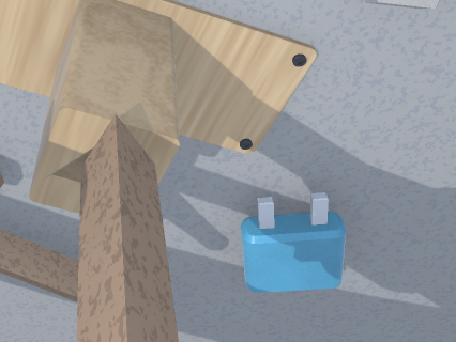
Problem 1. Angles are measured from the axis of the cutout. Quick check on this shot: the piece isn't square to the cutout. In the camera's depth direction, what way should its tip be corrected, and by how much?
Toward the camera, 4°
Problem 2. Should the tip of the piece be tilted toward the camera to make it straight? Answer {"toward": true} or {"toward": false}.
{"toward": true}
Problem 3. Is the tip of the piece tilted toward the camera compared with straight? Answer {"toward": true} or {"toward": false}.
{"toward": false}
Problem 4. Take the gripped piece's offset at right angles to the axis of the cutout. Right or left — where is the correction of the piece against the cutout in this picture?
Left
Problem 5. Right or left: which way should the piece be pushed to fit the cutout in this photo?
It should be pushed to the left.
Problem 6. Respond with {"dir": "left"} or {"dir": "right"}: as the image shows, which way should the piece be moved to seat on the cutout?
{"dir": "left"}
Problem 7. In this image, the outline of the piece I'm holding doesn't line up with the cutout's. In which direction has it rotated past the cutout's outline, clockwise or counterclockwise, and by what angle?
Counterclockwise, 21°.
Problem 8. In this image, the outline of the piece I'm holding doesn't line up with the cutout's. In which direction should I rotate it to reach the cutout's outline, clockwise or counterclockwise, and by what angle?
Clockwise, 21°.
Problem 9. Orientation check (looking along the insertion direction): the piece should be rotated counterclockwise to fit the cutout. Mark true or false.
False
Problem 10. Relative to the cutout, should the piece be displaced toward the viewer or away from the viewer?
Away from the viewer
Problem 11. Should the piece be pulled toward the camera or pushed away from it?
pushed
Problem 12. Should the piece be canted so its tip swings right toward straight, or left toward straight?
Right
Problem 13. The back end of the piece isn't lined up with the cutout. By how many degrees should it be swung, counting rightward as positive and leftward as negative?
-4°
